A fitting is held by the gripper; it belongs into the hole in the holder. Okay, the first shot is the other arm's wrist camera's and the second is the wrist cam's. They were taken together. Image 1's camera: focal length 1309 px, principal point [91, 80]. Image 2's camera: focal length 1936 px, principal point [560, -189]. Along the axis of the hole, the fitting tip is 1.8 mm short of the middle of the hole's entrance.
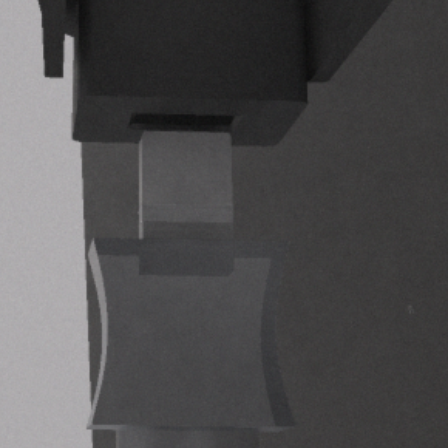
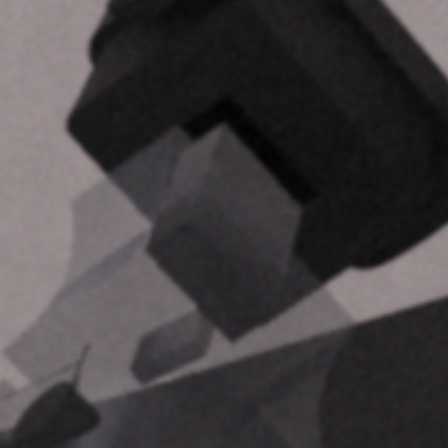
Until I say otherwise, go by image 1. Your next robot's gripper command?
It's lined up and straight, so guide it straight in.

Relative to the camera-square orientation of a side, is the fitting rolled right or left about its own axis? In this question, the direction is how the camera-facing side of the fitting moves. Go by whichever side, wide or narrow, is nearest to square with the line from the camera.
Right
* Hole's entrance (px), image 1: [184, 122]
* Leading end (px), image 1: [184, 136]
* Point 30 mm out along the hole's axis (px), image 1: [187, 363]
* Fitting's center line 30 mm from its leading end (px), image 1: [187, 379]
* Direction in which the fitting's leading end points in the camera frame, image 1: [0.01, -0.95, 0.30]
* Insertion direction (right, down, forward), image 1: [0.01, -0.95, 0.30]
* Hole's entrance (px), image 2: [246, 168]
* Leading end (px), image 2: [242, 178]
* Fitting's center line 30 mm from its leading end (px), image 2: [181, 374]
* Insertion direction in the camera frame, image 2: [0.00, -0.32, 0.95]
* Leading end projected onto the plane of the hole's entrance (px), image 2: [246, 168]
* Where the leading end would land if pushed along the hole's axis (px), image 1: [184, 122]
